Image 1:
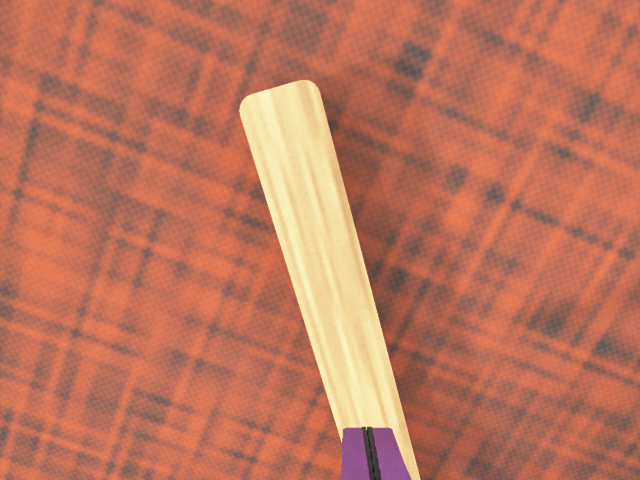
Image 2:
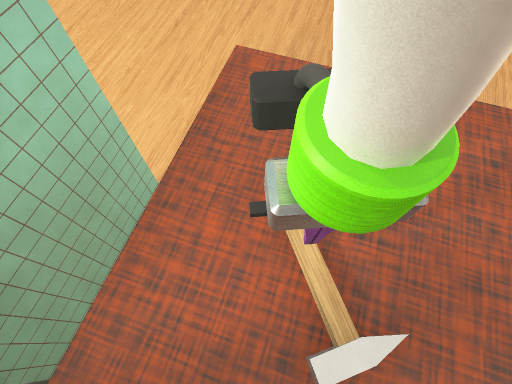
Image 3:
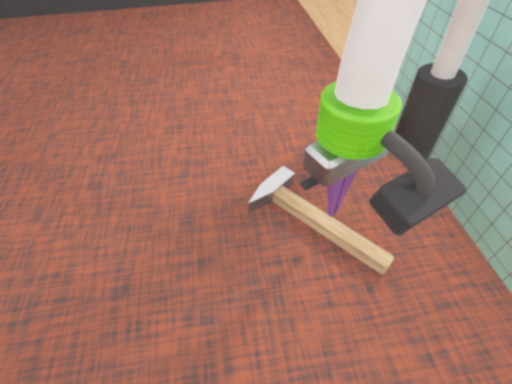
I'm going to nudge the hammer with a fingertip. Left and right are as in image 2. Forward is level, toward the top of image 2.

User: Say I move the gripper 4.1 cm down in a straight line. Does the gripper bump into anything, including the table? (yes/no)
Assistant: yes
